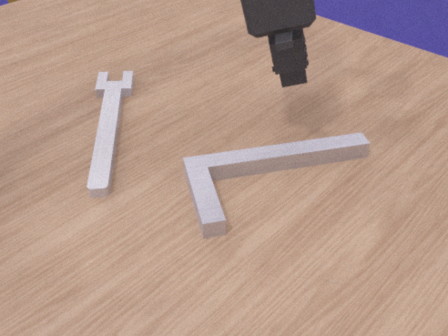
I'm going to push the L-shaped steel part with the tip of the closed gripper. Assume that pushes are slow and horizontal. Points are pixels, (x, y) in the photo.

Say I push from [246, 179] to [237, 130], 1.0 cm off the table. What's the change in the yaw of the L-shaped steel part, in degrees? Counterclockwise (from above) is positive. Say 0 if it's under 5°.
-24
